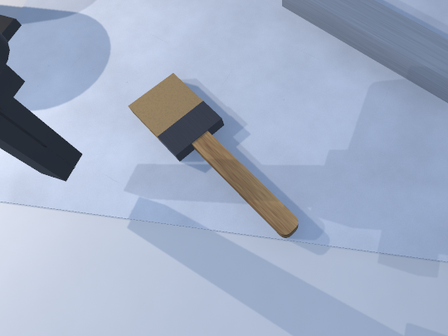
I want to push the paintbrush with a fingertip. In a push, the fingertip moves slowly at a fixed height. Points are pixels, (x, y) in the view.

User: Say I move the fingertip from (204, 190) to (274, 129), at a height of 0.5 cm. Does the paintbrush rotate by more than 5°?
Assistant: Yes
